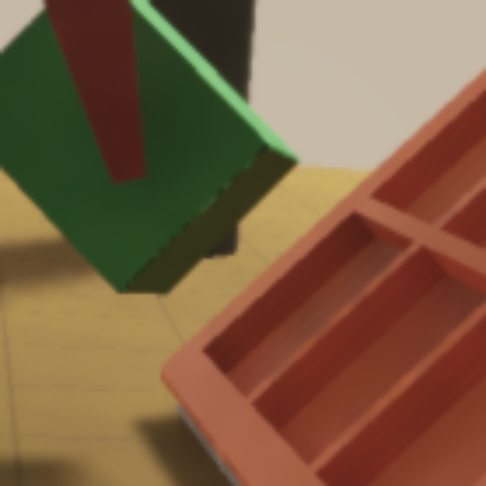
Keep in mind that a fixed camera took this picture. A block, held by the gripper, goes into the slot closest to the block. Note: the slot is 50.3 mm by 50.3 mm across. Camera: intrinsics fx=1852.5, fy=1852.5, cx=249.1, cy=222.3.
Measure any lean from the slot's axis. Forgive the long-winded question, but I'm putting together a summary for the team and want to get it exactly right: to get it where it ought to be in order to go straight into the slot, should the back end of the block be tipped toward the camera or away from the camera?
Toward
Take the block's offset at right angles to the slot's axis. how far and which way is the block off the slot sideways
3.8 mm left
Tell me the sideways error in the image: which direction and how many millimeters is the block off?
Left, 3.8 mm
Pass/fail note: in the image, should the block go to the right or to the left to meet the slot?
To the right
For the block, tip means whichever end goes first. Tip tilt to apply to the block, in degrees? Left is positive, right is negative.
+2°
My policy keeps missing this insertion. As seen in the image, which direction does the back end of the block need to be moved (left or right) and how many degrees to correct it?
Right, 2 degrees
